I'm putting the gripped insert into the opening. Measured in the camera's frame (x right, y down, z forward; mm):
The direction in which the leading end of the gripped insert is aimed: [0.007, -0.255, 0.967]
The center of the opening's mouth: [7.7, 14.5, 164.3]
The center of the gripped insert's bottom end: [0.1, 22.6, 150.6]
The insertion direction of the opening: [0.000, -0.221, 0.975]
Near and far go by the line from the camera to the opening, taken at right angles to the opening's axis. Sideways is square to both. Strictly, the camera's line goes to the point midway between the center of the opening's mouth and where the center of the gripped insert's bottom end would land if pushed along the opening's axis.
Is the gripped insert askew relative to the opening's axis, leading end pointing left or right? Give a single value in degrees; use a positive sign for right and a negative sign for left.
1
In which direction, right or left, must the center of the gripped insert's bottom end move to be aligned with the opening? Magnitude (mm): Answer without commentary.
Right, 8 mm
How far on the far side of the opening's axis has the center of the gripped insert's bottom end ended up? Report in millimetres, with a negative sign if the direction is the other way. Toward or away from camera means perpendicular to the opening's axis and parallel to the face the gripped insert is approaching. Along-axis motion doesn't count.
4
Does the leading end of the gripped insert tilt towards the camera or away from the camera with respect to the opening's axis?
Towards
